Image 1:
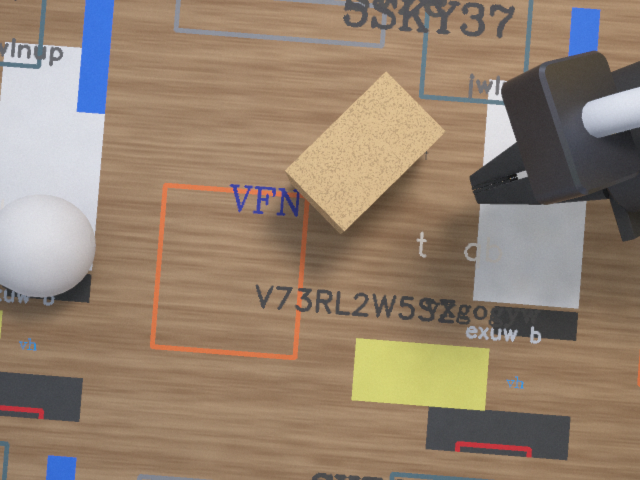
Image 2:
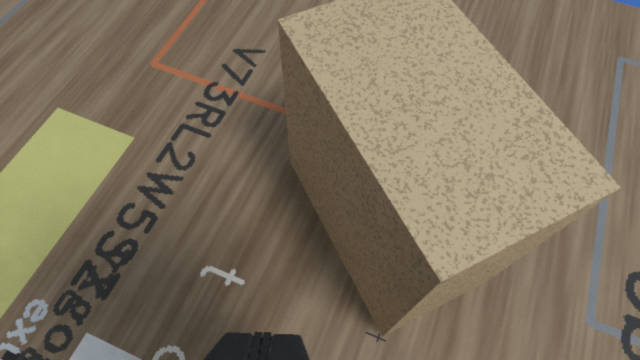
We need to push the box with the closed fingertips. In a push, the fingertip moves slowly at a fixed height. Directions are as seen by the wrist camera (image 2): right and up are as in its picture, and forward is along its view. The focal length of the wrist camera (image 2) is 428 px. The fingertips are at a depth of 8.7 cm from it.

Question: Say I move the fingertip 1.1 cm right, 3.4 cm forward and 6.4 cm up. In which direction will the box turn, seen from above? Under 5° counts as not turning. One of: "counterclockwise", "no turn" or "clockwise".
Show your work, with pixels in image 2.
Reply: The push goes from (263, 351) to (318, 76).
In image 2, it goes mostly up.
The center of mass is at (401, 170). Projected to the push's height, it's at (414, 139).
The push's line passes left of the center of mass.
Pushing up, left of the center of mass, turns it clockwise.
Answer: clockwise

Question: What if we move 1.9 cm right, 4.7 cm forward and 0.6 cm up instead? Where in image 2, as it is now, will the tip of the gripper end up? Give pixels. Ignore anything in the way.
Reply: (344, 272)

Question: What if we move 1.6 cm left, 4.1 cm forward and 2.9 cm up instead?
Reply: (229, 198)

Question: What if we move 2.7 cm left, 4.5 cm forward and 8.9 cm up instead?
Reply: (194, 5)
